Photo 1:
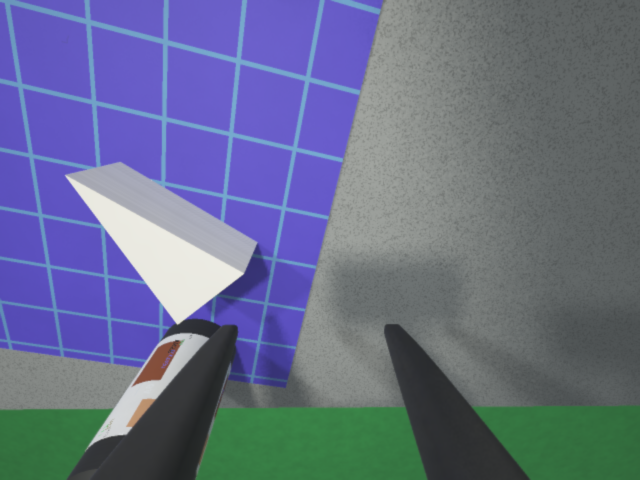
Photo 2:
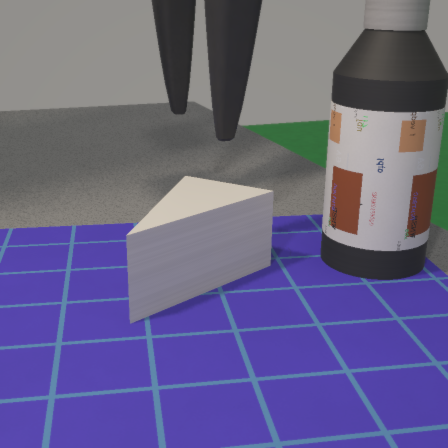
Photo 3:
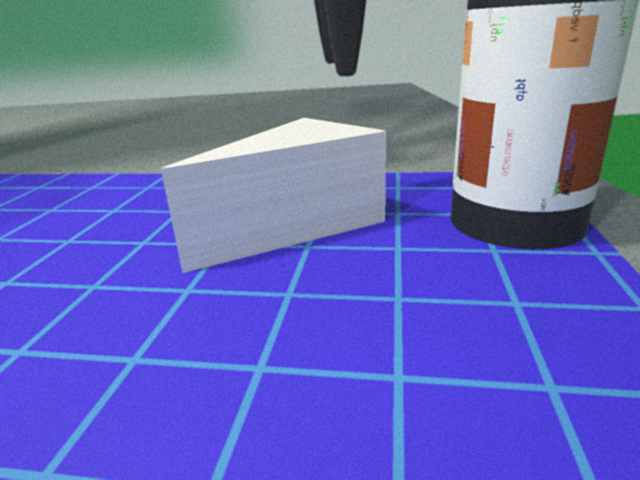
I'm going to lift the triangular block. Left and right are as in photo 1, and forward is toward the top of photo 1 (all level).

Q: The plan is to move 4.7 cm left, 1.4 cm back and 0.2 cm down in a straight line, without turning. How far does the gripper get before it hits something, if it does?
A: All the way
